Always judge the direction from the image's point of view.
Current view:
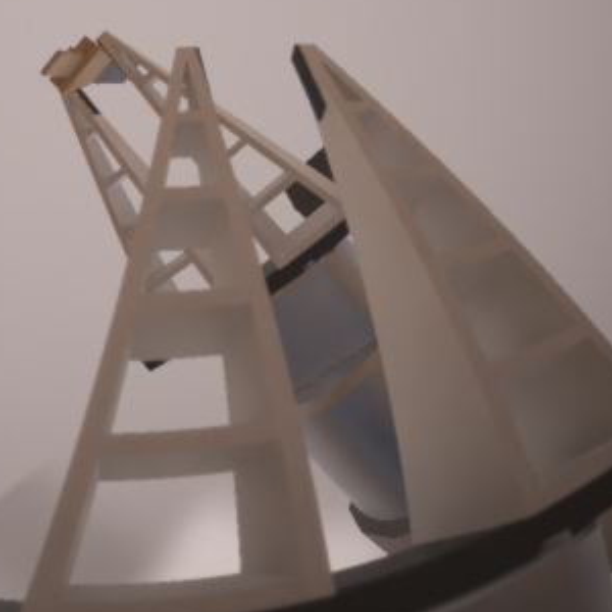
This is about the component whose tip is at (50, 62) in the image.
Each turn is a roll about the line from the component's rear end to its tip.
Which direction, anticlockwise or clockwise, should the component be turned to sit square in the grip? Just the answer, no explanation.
Clockwise
